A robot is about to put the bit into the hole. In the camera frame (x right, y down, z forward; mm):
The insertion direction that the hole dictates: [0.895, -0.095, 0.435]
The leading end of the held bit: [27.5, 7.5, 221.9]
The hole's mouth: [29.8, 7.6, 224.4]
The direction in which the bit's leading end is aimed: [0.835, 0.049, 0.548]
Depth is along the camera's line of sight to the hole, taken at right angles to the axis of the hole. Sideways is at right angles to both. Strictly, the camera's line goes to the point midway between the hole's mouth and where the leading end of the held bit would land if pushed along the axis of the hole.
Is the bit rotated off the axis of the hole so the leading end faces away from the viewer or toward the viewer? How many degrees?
8.2 deg away

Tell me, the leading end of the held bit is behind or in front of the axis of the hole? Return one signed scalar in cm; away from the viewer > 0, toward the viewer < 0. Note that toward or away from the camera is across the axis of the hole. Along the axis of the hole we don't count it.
-0.13

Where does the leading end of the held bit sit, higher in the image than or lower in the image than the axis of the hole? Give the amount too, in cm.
0.02 cm higher

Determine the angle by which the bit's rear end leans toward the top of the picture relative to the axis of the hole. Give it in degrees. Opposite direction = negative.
+7.4
